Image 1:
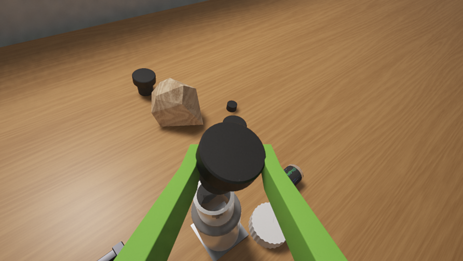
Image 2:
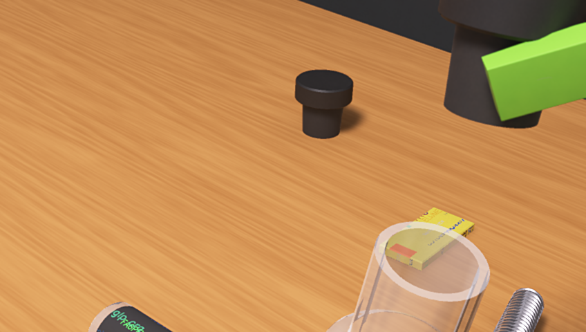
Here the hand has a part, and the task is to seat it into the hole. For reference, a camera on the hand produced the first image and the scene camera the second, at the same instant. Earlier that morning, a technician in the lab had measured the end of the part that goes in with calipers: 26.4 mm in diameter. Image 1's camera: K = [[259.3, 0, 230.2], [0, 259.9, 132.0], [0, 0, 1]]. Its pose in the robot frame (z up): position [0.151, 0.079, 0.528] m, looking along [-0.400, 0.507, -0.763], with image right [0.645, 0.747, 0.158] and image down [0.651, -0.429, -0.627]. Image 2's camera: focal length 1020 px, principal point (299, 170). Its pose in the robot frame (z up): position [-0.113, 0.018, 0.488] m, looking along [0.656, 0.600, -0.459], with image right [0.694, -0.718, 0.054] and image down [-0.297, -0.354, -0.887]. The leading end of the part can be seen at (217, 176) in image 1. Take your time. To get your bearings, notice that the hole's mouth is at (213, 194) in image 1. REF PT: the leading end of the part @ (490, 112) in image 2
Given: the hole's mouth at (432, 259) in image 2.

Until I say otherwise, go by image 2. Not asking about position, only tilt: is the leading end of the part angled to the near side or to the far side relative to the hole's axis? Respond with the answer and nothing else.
Near side

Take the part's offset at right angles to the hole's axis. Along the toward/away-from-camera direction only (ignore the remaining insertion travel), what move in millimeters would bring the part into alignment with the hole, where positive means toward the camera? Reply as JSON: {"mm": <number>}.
{"mm": 7}

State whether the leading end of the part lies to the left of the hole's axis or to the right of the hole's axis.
Right

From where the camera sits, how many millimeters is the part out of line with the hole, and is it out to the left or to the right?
2 mm, to the right

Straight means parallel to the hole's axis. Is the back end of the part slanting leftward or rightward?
It slants leftward.

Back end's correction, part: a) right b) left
a
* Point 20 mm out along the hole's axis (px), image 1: (212, 184)
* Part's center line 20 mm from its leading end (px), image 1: (226, 162)
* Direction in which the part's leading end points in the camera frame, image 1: [-0.28, 0.52, 0.81]
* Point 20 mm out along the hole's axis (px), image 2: (451, 203)
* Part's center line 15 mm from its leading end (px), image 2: (503, 56)
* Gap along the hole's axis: 46 mm
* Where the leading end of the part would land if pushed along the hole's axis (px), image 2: (442, 248)
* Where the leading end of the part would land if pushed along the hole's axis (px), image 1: (220, 199)
